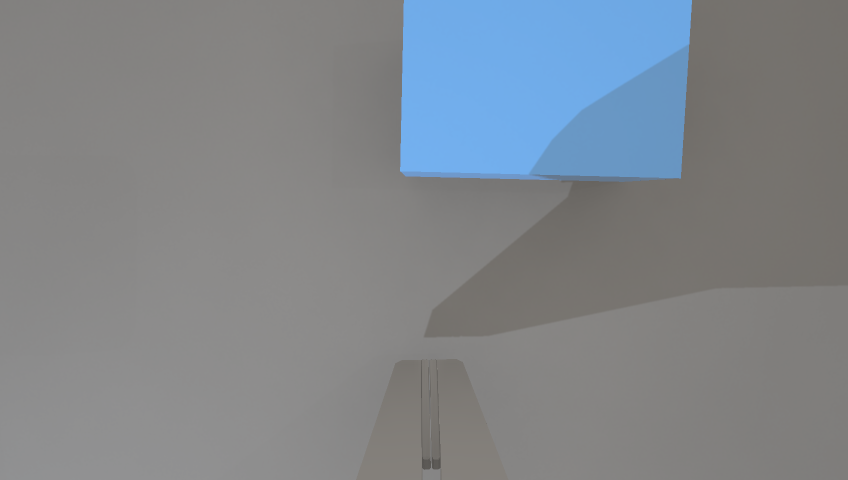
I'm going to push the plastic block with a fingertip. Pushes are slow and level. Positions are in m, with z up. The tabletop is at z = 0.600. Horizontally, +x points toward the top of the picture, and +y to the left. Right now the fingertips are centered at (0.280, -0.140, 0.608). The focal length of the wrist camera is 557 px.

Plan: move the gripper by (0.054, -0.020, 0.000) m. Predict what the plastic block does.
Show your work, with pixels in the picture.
The push goes from (429, 364) to (511, 143).
In the picture, it goes mostly up.
The center of mass is at (528, 100). Projected to the push's height, it's at (522, 106).
The push's line passes through the center of mass.
Pushing up, through the center of mass, slides it with almost no turn.
Answer: It slides along with almost no turn.
